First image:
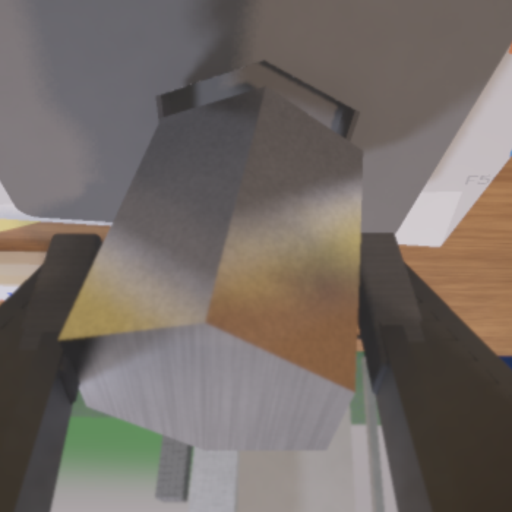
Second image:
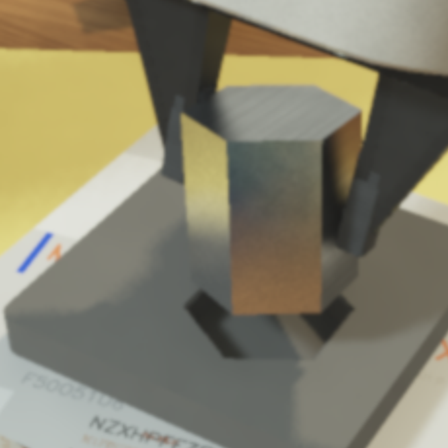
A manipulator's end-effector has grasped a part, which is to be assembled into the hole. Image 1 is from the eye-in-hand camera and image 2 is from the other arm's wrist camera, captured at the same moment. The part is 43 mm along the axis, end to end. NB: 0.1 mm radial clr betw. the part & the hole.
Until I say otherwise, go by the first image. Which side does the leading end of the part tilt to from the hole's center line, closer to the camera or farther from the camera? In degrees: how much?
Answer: 10° farther

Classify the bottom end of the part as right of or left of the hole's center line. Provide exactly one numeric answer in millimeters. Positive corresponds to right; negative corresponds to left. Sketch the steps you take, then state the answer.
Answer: Leading end at [257, 175], hole at [255, 141]
Gap along the axis ≈ 9.2 mm
Pushed straight in, it lands at [259, 137]
Its miss has a component of 3.9 px right
Scale that way ≈ 5.02 px/mm
Offset = 3.9 / 5.02 = 0.8 mm
Answer: 0.8

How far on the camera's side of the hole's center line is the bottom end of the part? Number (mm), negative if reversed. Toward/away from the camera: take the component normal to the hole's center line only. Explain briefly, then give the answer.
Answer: The first image: leading end at [257, 175], hole at [255, 141]
The second image: leading end at [274, 278], hole at [269, 307]
Let g be the gap along the axis, d the offset away from the first image's camera, and s the offset to the right in the first image
s ≈ 0.8 mm
In the first image it looks 6.5 mm out along the axis: 0.78 g + 0.62 d = 6.5
In the second image it looks 7.3 mm out along the axis: 0.75 g - 0.59 d - 0.3 s = 7.3
Solving: g = 9.2 mm, d = -1.1 mm
Answer: 1.1
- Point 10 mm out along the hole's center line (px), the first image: [253, 182]
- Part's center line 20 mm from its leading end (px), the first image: [237, 261]
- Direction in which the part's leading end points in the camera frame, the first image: [0.14, -0.70, 0.70]
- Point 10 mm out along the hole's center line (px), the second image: [270, 277]
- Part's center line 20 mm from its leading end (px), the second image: [273, 203]
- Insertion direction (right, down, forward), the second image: [-0.04, 0.70, 0.72]
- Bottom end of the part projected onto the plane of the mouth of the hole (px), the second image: [274, 306]

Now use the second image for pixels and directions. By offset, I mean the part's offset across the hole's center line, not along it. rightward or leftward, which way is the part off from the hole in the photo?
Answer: rightward
